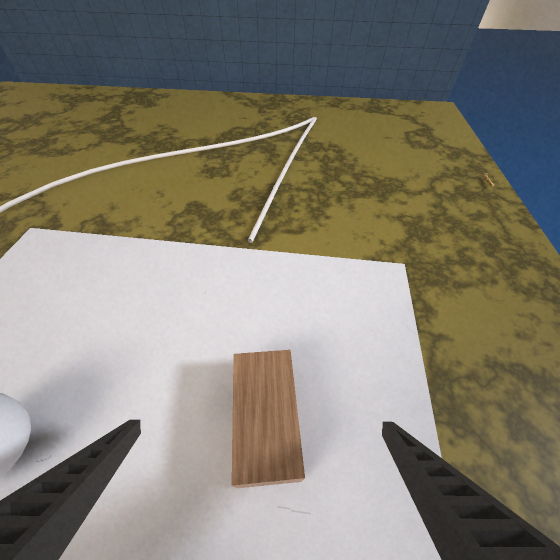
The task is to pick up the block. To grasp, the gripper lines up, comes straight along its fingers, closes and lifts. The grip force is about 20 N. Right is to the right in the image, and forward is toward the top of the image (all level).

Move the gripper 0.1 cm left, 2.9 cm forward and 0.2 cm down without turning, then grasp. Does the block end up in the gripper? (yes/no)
no

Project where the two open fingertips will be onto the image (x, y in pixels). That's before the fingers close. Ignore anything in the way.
(156, 362) and (365, 364)

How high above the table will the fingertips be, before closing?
3.2 cm
